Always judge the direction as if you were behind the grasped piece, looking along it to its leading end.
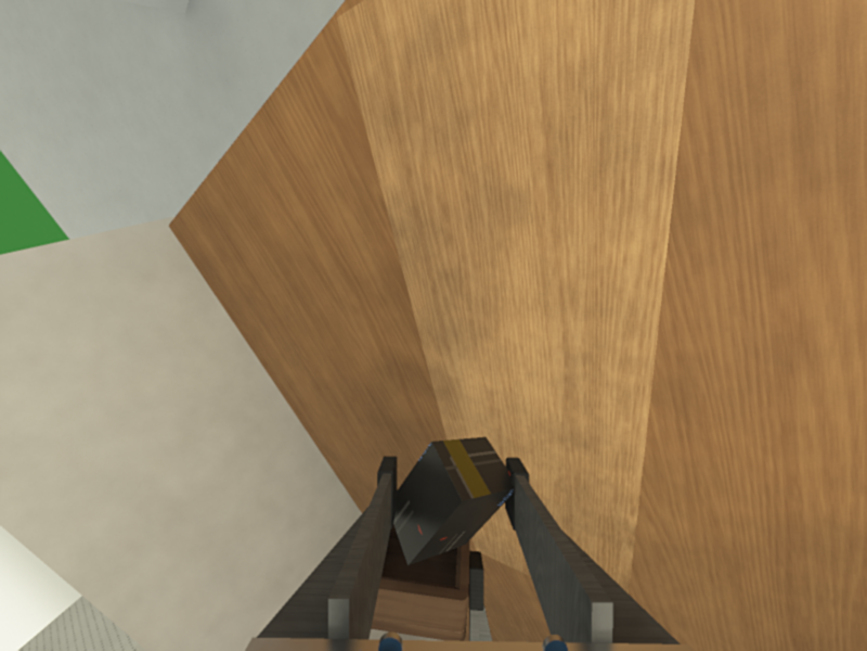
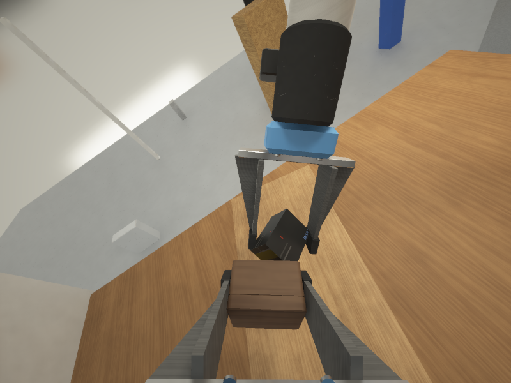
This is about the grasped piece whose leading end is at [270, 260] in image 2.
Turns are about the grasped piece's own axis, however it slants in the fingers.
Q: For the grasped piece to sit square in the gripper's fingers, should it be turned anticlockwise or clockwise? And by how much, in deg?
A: 30° clockwise
